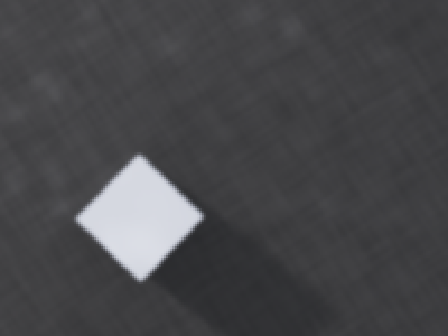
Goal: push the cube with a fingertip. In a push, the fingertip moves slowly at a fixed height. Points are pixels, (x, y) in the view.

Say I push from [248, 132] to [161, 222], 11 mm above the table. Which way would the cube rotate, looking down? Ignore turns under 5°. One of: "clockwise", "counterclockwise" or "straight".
clockwise
